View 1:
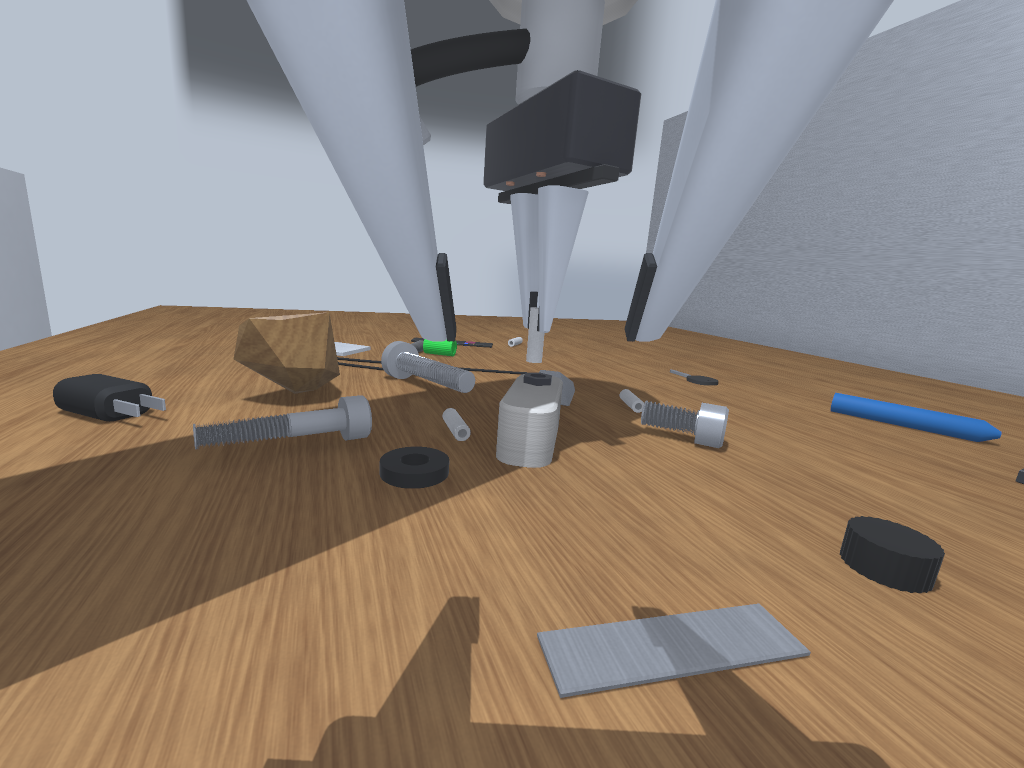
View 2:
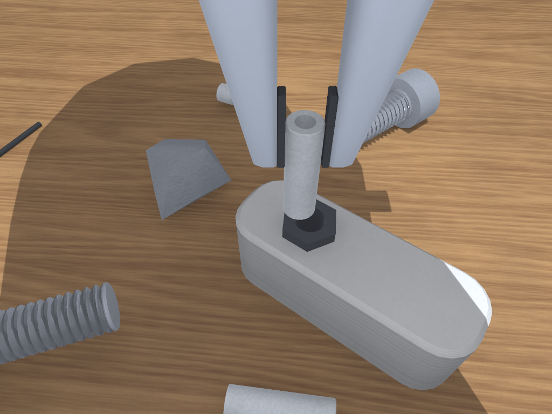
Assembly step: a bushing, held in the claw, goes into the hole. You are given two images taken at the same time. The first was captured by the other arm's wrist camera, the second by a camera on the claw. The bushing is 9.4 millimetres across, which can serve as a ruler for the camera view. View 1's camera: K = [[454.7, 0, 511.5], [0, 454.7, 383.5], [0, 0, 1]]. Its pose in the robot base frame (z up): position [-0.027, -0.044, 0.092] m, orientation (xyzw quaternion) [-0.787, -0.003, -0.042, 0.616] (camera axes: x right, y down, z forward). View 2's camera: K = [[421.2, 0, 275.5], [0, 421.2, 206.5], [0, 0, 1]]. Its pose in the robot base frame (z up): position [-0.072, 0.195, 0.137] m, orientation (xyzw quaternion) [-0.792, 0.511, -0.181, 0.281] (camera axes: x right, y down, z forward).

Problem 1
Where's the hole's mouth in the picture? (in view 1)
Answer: [538, 375]

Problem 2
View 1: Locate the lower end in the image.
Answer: [534, 361]

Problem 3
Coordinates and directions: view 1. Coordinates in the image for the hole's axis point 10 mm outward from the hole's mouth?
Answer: [539, 359]

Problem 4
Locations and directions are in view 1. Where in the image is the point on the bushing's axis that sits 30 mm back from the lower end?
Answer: [538, 310]

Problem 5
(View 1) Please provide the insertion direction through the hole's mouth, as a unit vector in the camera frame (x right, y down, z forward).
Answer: [-0.07, 0.97, 0.24]

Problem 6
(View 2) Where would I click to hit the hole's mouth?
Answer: [309, 219]

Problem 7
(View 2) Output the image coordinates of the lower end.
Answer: [299, 207]

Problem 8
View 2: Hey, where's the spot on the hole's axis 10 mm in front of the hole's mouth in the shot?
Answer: [312, 198]

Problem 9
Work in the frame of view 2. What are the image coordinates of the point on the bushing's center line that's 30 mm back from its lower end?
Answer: [305, 126]

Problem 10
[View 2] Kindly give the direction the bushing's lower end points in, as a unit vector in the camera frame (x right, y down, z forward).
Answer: [0.00, 0.63, 0.78]

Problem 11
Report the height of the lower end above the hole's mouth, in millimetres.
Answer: 7.9 mm

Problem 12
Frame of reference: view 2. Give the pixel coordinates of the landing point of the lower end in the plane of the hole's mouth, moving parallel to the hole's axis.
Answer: [297, 223]

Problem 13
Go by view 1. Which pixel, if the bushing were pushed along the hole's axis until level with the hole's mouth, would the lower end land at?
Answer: [532, 374]

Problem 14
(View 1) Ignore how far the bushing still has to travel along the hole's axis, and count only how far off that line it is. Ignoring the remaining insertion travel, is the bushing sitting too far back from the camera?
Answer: Yes.

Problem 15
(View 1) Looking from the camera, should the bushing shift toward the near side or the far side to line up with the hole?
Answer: Near side

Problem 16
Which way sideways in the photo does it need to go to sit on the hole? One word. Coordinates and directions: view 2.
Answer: right

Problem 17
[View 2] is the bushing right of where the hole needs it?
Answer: no
